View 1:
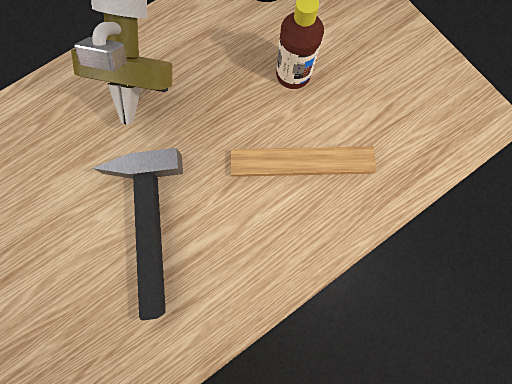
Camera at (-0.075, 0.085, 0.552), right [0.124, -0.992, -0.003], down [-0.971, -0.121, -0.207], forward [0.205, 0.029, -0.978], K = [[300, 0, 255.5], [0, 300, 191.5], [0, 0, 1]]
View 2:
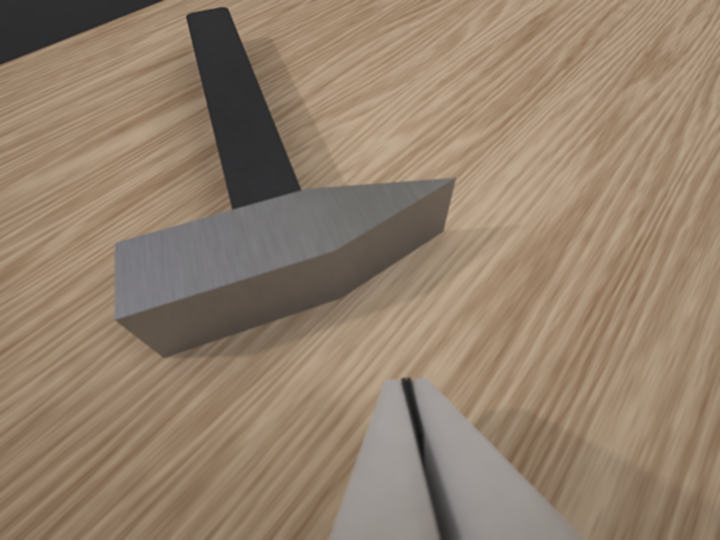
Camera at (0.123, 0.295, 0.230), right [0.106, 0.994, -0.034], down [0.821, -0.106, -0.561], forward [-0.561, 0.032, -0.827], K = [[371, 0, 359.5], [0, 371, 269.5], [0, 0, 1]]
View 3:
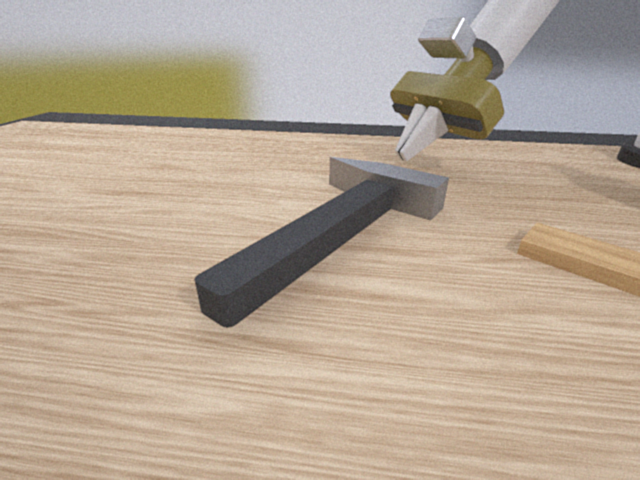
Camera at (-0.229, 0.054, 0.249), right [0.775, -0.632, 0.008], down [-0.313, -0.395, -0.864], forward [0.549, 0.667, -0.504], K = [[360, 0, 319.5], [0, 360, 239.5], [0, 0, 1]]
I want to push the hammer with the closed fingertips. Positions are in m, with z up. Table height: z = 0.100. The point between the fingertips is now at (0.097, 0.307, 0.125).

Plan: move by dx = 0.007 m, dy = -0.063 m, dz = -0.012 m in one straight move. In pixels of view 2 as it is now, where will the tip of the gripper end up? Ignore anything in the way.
(187, 464)

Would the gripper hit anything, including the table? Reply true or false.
false

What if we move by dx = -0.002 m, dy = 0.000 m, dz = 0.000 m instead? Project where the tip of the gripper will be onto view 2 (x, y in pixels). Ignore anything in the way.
(404, 394)

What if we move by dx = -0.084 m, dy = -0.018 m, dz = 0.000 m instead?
(323, 193)

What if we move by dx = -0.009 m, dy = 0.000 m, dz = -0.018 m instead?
(397, 387)

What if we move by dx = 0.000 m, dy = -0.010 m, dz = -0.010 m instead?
(370, 415)
